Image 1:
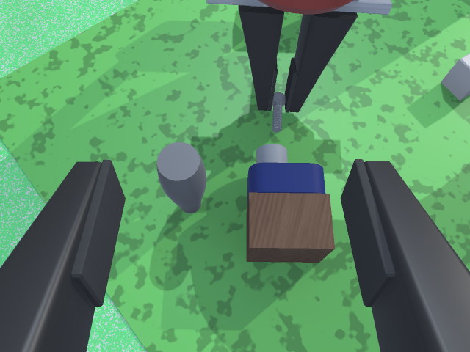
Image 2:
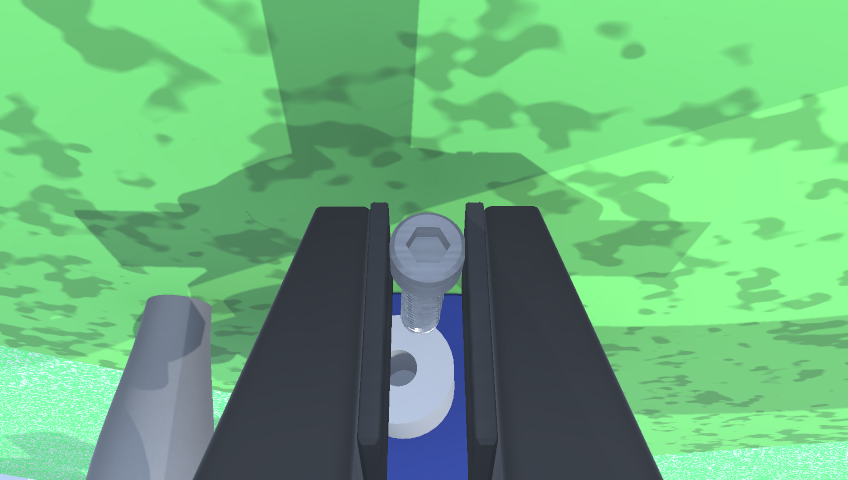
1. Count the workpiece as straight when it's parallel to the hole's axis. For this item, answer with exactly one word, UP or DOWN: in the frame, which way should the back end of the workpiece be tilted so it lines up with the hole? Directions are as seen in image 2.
DOWN
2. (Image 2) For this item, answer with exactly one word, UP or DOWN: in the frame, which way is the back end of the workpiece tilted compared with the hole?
UP
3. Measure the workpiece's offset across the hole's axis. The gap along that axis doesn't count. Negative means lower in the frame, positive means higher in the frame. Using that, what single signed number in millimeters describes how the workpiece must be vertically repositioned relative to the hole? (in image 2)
-4 mm
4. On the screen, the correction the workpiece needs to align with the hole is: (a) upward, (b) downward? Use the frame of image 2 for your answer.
(b) downward
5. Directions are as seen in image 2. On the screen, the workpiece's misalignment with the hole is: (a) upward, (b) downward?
(a) upward
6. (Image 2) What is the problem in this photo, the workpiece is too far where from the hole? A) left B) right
B
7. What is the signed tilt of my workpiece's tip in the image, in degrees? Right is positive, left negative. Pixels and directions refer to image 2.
-5°
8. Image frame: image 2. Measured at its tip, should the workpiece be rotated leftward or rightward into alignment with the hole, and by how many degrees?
Rightward, 5°
